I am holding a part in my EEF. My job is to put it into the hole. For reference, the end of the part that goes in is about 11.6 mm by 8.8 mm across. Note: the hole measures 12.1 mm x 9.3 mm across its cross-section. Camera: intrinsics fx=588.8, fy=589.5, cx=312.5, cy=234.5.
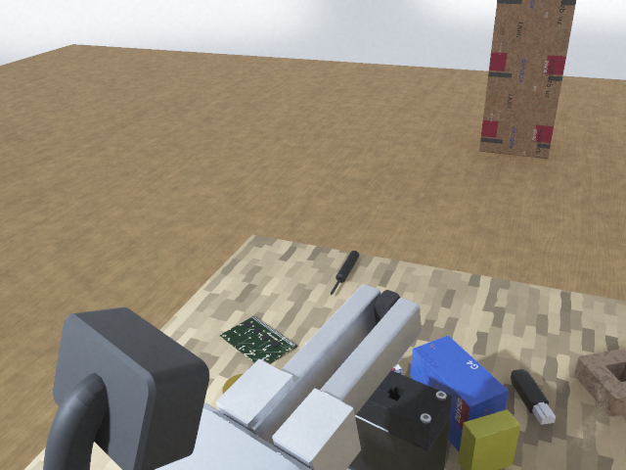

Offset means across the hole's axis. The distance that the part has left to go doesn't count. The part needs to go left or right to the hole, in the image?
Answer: Right

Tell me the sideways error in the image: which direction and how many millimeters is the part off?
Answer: Left, 2.5 mm

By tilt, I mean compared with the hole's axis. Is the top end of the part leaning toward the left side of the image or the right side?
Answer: Left side

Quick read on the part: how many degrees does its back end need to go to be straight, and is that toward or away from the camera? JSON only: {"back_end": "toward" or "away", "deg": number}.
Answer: {"back_end": "away", "deg": 7}

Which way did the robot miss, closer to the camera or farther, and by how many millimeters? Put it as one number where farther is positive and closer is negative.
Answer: -2.3 mm
